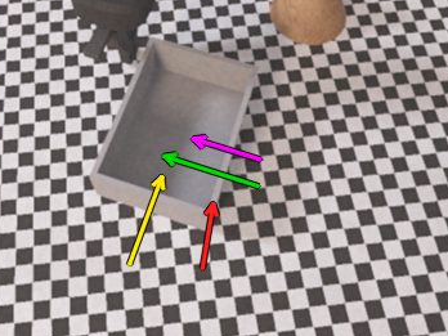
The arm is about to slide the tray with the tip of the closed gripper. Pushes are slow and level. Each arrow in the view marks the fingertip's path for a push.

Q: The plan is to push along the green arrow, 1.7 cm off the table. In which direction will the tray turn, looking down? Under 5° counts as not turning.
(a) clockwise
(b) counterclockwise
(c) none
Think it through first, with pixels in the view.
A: The push goes from (258, 186) to (164, 156).
In the view, it goes mostly left.
The center of mass is at (178, 133).
The push's line passes below the center of mass.
Pushing left, below the center of mass, turns it clockwise.
Answer: a
